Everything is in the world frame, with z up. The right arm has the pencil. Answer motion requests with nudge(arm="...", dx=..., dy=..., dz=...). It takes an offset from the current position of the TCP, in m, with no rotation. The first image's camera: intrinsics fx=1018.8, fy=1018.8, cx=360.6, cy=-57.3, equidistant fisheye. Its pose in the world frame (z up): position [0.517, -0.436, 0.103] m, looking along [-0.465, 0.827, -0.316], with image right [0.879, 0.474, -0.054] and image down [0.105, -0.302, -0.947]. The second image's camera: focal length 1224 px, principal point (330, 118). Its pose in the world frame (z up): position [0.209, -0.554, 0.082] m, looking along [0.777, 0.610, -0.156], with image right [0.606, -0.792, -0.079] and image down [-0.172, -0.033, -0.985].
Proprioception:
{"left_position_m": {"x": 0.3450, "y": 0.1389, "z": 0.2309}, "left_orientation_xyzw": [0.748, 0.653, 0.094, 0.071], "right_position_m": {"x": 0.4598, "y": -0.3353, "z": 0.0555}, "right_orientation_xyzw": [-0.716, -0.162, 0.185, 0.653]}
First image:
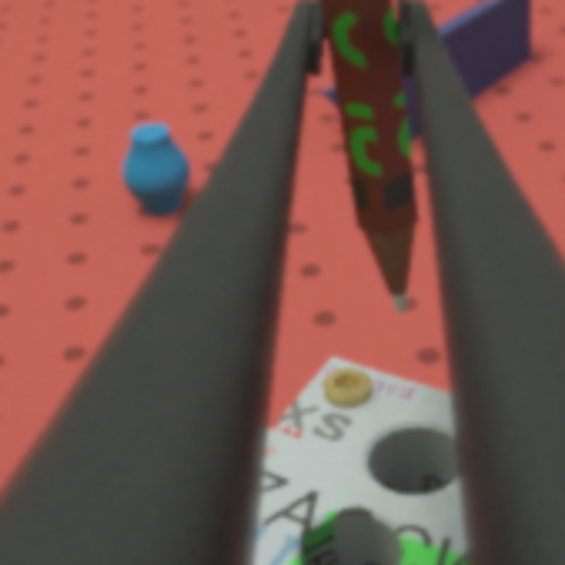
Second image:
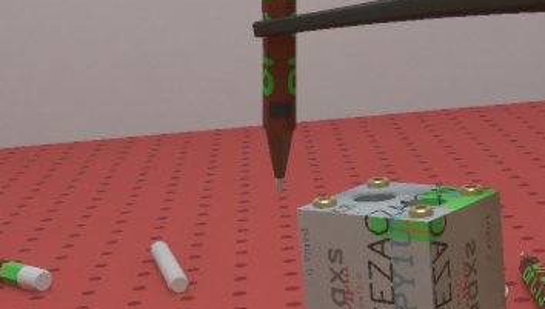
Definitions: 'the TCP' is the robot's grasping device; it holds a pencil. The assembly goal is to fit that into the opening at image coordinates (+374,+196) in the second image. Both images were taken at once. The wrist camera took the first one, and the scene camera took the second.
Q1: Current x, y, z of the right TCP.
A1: {"x": 0.4598, "y": -0.3353, "z": 0.0555}

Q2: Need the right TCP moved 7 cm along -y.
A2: nudge(arm="right", dx=0.0000, dy=-0.0700, dz=0.0000)
